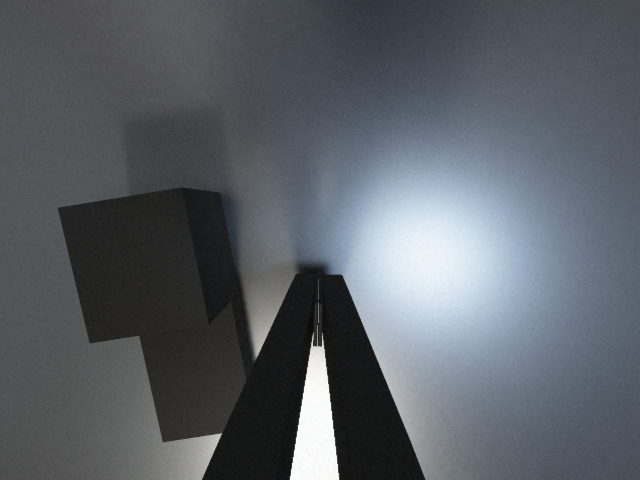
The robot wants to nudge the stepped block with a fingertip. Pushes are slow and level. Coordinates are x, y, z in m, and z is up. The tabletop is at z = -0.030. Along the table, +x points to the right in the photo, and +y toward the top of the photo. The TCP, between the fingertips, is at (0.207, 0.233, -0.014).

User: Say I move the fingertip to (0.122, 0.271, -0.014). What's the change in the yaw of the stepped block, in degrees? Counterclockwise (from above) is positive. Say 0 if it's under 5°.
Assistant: 36

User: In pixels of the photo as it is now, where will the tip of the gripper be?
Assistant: (129, 210)

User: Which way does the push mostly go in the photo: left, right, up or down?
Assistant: left

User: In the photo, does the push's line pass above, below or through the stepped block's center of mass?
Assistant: Above it

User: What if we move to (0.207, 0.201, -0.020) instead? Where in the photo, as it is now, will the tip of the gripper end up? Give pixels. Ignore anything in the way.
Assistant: (318, 354)
